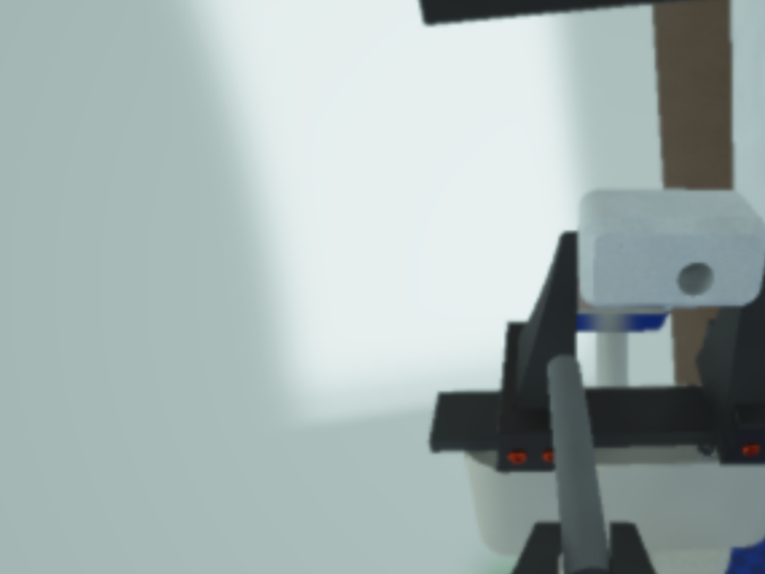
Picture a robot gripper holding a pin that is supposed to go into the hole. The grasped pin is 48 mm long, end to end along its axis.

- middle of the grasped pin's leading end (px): [564, 368]
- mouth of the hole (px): [695, 279]
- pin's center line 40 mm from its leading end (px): [583, 535]
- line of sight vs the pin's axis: 39°
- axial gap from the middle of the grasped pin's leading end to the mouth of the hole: 0.04 cm
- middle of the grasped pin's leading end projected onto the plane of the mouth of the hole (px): [564, 366]
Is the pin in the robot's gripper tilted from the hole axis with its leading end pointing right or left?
left
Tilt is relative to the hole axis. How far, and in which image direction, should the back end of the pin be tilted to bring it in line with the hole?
3° to the left
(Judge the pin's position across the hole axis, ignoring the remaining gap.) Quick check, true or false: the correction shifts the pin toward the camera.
True
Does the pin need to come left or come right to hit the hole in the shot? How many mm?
Right, 29.3 mm
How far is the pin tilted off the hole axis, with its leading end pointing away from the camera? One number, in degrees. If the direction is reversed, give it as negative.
-2
